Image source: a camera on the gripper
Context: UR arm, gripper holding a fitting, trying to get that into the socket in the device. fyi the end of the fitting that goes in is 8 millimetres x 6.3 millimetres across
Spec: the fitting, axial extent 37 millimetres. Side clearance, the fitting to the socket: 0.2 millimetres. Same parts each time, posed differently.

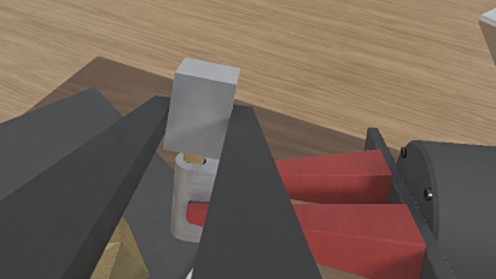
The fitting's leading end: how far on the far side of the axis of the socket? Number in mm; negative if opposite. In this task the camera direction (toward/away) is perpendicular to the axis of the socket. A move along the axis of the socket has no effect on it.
-5.3
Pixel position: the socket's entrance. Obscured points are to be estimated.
(195, 160)
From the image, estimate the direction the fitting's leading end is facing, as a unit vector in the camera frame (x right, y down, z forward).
[-0.21, 0.94, 0.27]
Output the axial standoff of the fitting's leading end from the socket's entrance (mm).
2.8

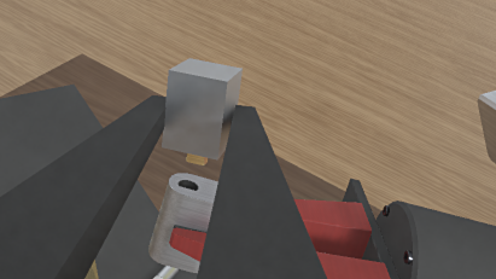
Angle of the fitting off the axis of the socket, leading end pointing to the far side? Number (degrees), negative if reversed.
2
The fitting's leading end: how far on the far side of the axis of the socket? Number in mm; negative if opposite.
-5.2
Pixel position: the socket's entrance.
(188, 185)
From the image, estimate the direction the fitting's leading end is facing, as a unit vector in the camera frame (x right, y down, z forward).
[-0.15, 0.96, 0.25]
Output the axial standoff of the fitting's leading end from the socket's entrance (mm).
13.6

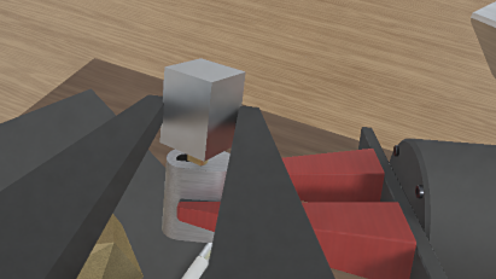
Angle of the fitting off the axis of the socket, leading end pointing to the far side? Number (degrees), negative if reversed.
0
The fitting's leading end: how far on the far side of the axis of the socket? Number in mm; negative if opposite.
-5.7
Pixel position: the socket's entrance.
(187, 158)
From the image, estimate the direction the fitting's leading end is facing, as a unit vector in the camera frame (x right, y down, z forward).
[-0.13, 0.95, 0.27]
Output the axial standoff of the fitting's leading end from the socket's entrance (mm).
2.1

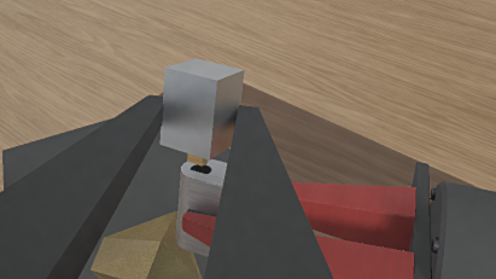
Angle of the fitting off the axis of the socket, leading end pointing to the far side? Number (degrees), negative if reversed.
-2
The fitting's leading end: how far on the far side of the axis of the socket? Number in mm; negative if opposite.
-3.5
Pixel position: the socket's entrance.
(201, 169)
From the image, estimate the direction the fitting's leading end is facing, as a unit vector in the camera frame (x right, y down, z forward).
[-0.12, 0.96, 0.24]
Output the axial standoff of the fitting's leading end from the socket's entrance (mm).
5.2

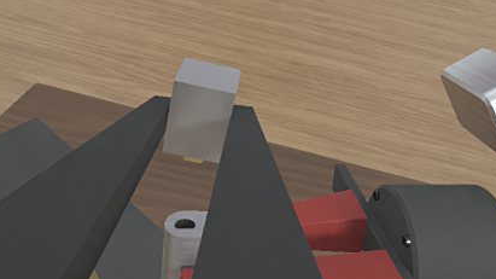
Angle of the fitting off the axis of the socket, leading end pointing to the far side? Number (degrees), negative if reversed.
9
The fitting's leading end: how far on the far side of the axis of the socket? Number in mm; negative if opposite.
1.1
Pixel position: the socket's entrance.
(185, 225)
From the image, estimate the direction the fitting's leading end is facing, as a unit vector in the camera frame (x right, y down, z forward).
[-0.23, 0.89, 0.40]
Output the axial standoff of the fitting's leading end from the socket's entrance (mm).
29.4

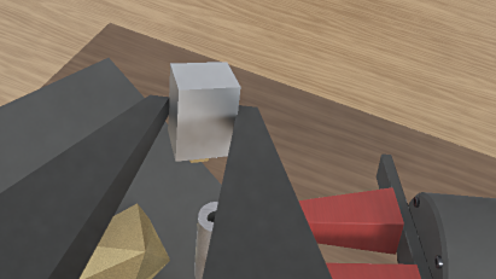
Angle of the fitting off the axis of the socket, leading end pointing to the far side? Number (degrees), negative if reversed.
0
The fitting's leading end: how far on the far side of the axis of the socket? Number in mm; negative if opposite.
2.1
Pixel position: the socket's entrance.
(217, 218)
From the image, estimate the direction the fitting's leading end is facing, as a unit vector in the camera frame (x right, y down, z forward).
[-0.13, 0.89, 0.43]
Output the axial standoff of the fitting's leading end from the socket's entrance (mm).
28.2

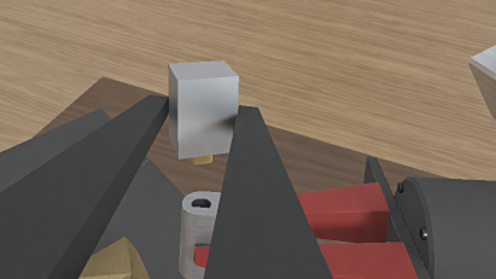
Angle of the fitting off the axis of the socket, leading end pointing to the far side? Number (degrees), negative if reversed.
0
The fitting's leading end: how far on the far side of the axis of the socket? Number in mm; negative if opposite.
-8.2
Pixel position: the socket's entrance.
(201, 204)
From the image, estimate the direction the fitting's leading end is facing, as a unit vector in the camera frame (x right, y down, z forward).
[-0.05, 0.95, 0.29]
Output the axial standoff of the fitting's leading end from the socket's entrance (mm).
24.0

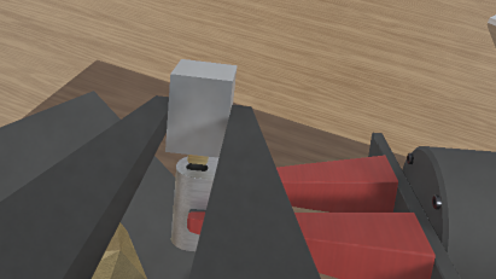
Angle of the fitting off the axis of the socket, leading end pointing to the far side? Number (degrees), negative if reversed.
0
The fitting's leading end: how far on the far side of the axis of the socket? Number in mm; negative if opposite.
0.0
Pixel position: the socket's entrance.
(197, 167)
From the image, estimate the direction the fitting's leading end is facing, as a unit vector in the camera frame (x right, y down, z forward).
[-0.13, 0.95, 0.27]
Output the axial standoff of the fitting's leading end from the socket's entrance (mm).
2.7
